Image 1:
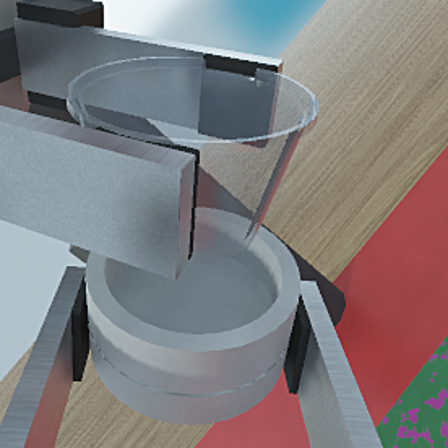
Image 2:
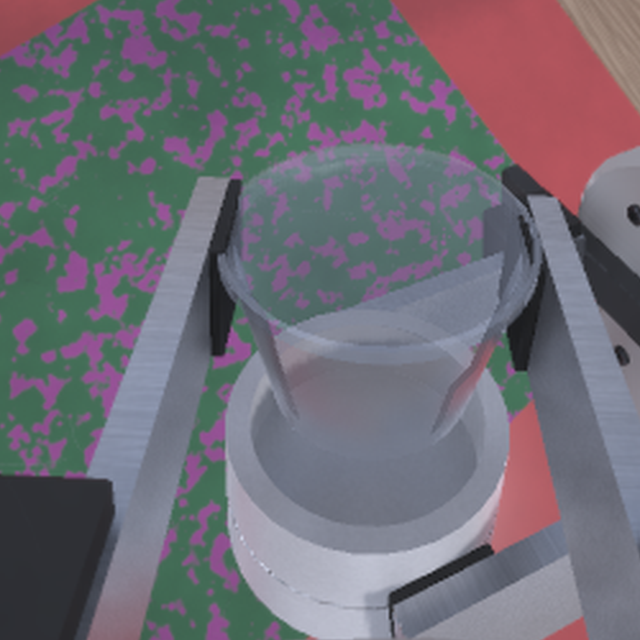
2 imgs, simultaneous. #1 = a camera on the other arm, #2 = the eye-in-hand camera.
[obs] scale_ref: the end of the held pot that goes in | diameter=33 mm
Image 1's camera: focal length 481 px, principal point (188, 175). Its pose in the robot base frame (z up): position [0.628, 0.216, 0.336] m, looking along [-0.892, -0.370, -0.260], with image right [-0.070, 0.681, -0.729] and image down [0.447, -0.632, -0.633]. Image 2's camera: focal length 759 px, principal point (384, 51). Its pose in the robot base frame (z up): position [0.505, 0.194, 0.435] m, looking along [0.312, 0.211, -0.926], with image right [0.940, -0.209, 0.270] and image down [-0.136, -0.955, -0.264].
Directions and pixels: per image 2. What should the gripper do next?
It's lined up and straight, so guide it straight in.

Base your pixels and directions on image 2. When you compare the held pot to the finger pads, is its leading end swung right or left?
right
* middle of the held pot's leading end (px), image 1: (185, 216)
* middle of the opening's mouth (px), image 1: (193, 264)
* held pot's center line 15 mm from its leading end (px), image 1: (188, 157)
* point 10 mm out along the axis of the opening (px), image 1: (196, 230)
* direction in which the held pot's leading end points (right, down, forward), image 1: [-0.06, 0.87, 0.48]
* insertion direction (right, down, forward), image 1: [-0.05, 0.87, 0.50]
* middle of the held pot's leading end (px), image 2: (371, 371)
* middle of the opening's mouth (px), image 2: (368, 411)
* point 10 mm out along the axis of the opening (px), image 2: (371, 370)
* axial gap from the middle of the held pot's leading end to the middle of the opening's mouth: 12.8 mm
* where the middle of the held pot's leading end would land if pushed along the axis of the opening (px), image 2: (367, 425)
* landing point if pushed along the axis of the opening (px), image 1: (182, 261)
